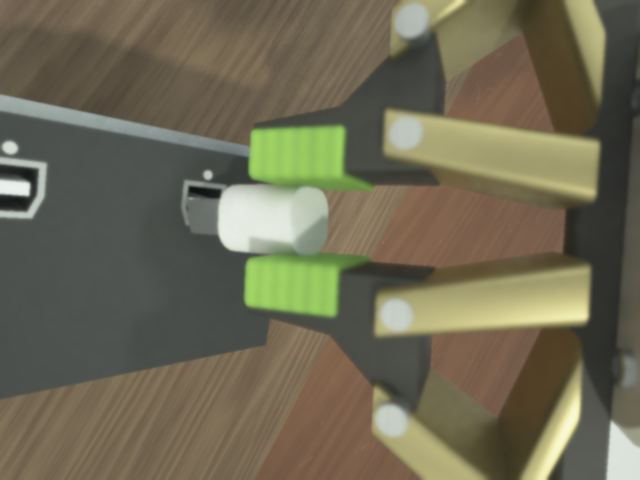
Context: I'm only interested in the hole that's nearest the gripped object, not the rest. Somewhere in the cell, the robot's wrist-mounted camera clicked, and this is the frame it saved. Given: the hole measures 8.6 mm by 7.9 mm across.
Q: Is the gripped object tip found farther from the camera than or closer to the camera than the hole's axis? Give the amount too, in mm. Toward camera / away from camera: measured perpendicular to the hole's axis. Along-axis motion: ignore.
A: Closer, 1 mm
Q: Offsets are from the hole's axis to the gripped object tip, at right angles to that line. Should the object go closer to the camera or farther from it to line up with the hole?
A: Farther
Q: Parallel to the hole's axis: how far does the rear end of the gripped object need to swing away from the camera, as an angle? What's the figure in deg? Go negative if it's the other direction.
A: -8
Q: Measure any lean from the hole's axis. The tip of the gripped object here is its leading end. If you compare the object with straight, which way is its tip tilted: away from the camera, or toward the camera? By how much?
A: Toward the camera, 8 degrees
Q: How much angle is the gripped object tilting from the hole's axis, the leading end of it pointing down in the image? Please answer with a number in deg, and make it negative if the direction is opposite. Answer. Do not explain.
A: +12
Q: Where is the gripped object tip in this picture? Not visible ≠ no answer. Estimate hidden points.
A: (201, 216)
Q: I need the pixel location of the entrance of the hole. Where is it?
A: (203, 204)
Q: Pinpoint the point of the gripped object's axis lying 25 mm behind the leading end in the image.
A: (289, 220)
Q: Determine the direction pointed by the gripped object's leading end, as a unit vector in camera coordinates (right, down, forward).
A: [-0.82, -0.06, 0.56]
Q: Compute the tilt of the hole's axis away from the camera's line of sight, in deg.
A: 30°
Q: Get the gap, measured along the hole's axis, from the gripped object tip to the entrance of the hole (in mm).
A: 3 mm
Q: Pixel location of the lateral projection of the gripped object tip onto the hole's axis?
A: (210, 206)
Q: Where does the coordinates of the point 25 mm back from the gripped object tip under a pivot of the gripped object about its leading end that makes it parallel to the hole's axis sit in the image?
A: (269, 242)
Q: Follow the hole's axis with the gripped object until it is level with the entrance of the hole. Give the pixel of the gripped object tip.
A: (194, 213)
